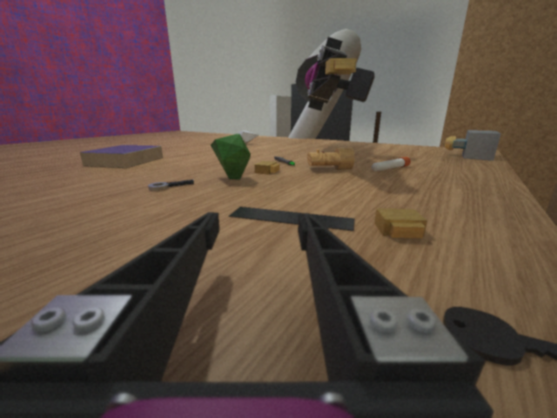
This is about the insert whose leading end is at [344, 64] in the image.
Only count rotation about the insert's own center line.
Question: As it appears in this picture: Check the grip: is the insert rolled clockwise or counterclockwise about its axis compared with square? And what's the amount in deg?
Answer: 15 degrees counterclockwise

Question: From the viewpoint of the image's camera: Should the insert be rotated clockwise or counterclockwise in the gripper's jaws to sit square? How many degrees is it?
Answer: 15 degrees clockwise

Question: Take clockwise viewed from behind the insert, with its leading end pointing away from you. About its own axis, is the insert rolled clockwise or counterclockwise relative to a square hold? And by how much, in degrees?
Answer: 15 degrees clockwise
